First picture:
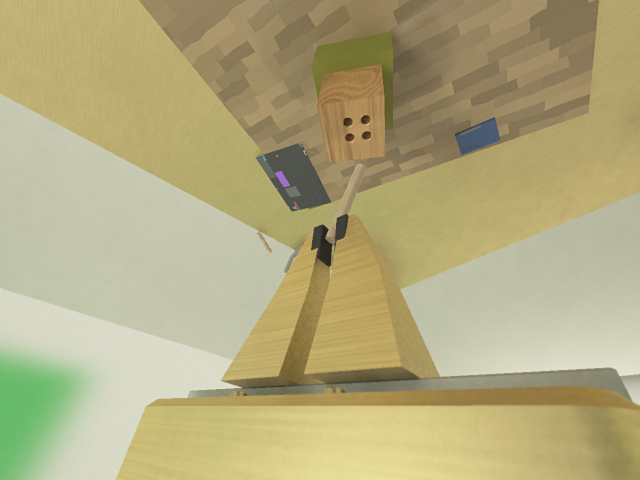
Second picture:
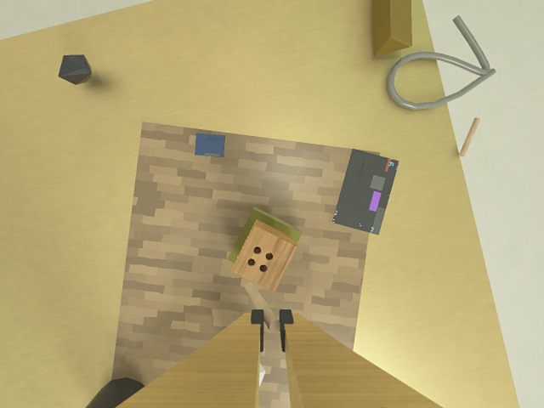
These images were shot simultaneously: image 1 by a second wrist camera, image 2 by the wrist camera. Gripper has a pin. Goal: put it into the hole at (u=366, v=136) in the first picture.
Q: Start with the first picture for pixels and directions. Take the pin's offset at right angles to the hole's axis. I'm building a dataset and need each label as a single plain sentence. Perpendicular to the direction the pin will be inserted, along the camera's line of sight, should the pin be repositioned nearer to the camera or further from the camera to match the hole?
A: It should be repositioned further from the camera.

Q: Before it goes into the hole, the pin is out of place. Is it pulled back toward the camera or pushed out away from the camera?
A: Pulled back

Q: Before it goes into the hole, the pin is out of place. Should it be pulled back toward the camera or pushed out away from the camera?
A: Pushed out

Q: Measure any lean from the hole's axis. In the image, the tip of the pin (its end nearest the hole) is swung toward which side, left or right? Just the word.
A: right

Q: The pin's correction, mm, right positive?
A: 3.0 mm

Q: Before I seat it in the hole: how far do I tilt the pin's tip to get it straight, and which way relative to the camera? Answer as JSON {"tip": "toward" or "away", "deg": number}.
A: {"tip": "away", "deg": 9}

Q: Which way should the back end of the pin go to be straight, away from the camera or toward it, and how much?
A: Toward the camera, 9 degrees.

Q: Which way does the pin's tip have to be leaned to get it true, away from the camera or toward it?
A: Away
